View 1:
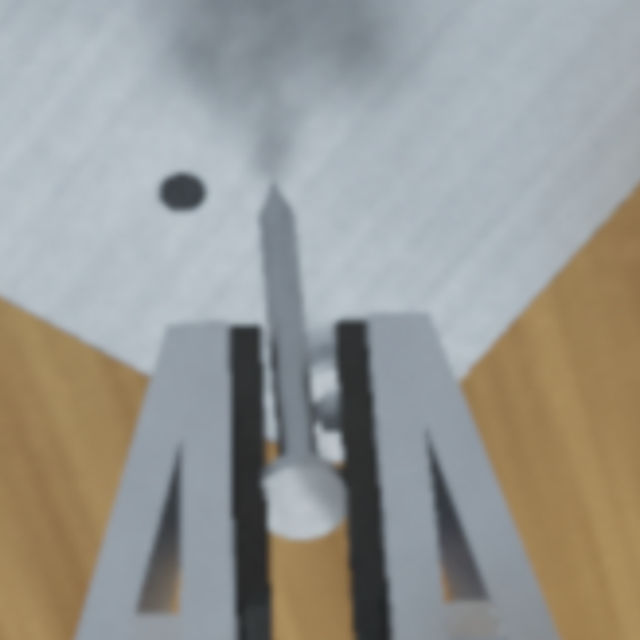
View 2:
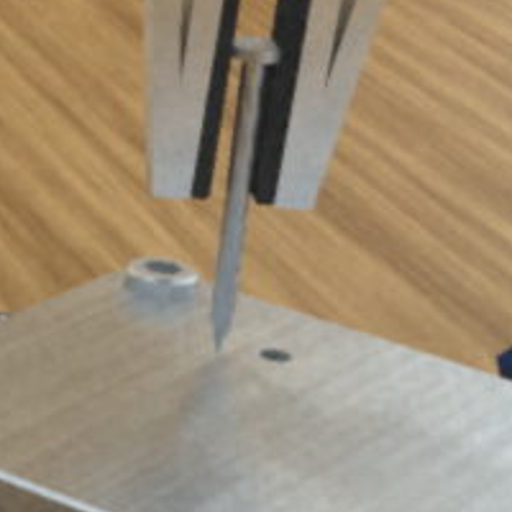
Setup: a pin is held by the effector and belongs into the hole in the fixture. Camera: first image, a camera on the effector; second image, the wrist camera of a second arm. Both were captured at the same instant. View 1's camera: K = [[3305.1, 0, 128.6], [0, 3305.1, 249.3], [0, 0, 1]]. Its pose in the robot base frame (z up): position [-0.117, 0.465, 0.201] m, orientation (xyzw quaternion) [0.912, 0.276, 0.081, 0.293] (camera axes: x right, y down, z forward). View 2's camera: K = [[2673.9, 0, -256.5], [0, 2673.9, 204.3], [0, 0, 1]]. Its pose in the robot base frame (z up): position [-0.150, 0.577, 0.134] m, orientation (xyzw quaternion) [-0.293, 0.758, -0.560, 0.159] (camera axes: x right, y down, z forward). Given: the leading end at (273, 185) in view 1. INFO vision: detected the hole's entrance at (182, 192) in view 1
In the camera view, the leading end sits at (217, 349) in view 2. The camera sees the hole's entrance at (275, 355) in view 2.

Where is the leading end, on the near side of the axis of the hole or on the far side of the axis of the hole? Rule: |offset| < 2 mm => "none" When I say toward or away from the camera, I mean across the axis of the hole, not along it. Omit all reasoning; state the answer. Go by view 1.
none
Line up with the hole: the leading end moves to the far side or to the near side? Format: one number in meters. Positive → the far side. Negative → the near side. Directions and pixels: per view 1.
0.0005
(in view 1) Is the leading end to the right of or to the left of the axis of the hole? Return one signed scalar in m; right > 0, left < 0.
0.0049
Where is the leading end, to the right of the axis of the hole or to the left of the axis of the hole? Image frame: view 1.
Right
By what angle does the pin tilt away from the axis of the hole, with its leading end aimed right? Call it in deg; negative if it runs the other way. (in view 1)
-1.6
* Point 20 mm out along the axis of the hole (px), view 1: (182, 422)
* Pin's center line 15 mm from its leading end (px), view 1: (288, 353)
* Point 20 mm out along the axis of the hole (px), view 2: (312, 130)
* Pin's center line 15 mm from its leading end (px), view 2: (239, 181)
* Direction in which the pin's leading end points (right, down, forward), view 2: [-0.06, 0.95, 0.32]
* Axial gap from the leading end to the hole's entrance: 0.0002 m
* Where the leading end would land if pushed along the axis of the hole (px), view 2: (217, 351)
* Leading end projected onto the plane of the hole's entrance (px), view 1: (273, 183)
